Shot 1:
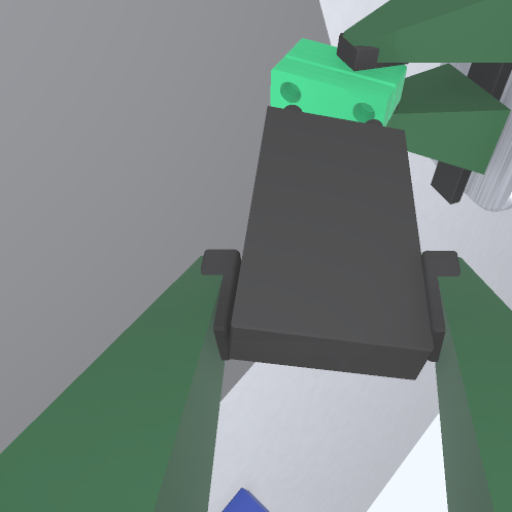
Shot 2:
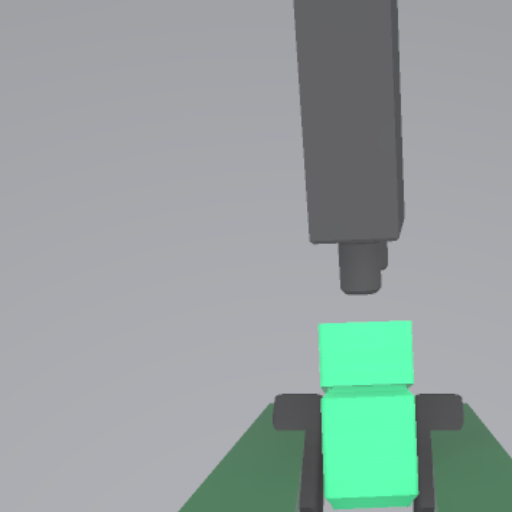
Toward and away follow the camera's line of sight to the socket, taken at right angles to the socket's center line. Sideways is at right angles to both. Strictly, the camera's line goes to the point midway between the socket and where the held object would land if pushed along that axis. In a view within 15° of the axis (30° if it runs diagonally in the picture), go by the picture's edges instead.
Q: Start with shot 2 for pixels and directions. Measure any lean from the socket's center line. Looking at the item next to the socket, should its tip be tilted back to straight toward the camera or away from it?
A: Its tip should be tilted back toward the camera.
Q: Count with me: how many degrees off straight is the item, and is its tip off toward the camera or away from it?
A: 19 degrees, away from the camera.
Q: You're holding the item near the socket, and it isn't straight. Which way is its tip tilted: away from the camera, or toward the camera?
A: away
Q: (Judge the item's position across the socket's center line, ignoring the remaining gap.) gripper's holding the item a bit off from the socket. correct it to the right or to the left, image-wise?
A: to the left
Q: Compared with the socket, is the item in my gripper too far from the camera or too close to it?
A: It's too close to the camera.
